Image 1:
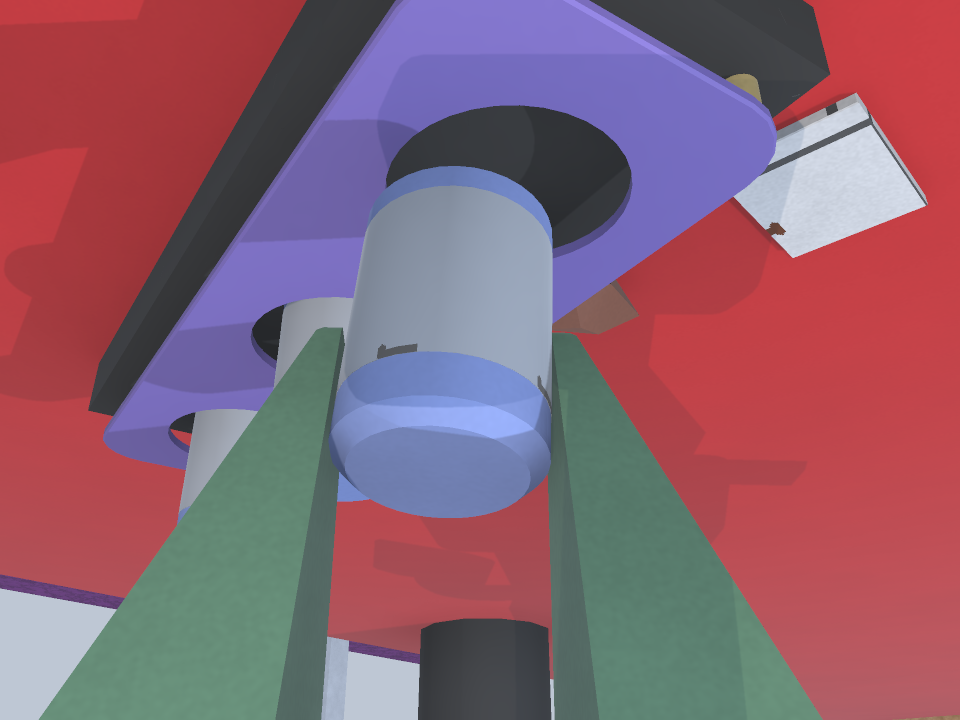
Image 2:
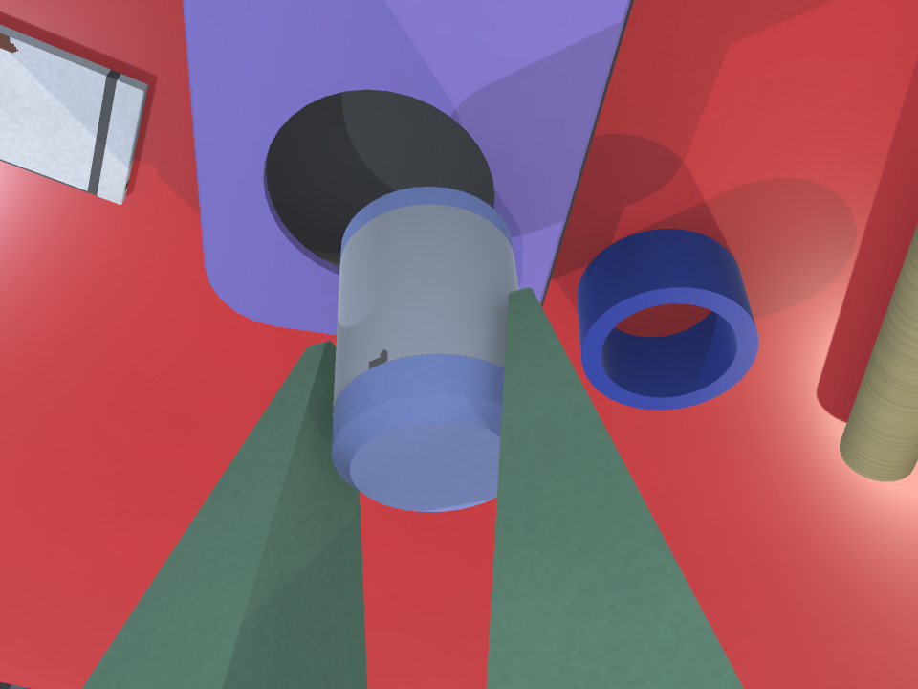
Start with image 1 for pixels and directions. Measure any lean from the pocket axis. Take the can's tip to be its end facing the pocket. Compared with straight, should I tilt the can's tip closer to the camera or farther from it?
Closer to the camera.

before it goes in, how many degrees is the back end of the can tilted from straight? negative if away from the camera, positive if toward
+8°

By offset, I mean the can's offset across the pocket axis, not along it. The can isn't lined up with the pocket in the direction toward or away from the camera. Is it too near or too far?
Too near

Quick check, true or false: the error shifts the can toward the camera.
True

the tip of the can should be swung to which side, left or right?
left

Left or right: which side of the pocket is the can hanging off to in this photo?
left
